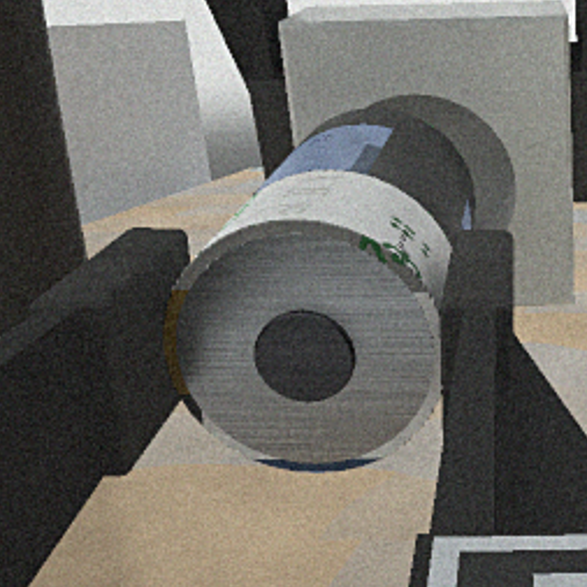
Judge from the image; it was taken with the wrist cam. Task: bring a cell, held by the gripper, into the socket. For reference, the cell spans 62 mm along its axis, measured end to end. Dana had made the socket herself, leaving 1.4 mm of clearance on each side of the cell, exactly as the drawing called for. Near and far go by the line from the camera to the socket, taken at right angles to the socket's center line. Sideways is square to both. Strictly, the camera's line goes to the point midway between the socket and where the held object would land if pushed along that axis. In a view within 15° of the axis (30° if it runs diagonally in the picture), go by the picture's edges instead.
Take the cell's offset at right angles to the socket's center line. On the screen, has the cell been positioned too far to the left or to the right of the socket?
It has been positioned too far to the left.
